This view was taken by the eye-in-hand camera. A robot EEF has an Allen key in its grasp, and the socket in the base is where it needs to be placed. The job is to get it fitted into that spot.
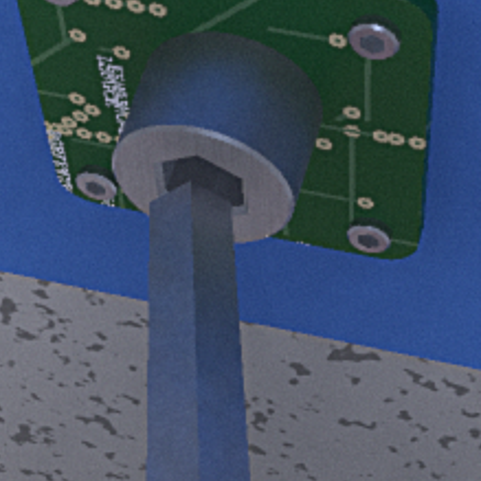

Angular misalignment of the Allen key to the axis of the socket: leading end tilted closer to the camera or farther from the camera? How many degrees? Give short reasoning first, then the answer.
If it were straight, the Allen key would be seen about 58° from end-on
It's seen about 27° from end-on
Its tail end leans 58 - 27 = 31° closer to the camera, so its leading end points farther from the camera
=> 31° farther
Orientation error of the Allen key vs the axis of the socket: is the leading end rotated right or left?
Left
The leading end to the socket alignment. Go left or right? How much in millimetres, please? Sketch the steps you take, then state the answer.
Leading end at x=190, y=220, socket at x=201, y=188
Gap along the axis ≈ 4.1 mm
Pushed straight in, it lands at x=201, y=188
Its miss has a component of 0.3 px left
Scale that way ≈ 9.76 px/mm
Offset = 0.3 / 9.76 = 0.0 mm
=> 0.0 mm
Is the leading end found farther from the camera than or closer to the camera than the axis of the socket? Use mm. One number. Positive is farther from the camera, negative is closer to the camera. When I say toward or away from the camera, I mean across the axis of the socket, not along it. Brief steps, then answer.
Leading end at x=190, y=220, socket at x=201, y=188
Gap along the axis ≈ 4.1 mm
Pushed straight in, it lands at x=201, y=188
Its miss has a component of 0.4 px closer to the camera
Scale that way ≈ 5.41 px/mm
Offset = 0.4 / 5.41 = 0.1 mm
=> -0.1
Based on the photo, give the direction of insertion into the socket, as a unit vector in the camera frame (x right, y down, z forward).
[0.28, -0.86, 0.42]
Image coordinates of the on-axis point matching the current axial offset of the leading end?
x=190, y=221
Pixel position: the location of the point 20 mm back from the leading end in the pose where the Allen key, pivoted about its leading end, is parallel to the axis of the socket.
x=132, y=387
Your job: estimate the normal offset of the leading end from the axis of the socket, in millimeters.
0.1
